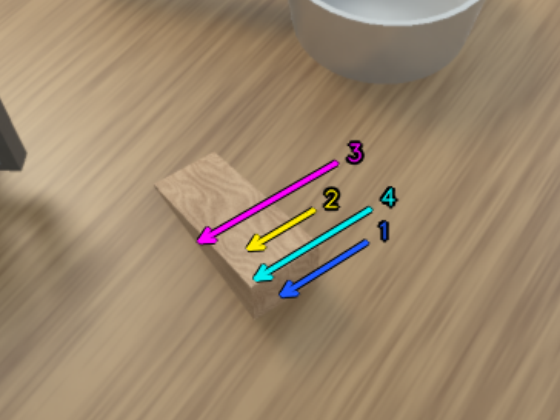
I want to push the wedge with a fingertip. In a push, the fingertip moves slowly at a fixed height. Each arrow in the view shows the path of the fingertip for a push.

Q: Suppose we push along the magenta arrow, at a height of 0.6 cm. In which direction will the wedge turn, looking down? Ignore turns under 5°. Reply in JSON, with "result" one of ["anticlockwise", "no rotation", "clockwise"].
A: {"result": "anticlockwise"}
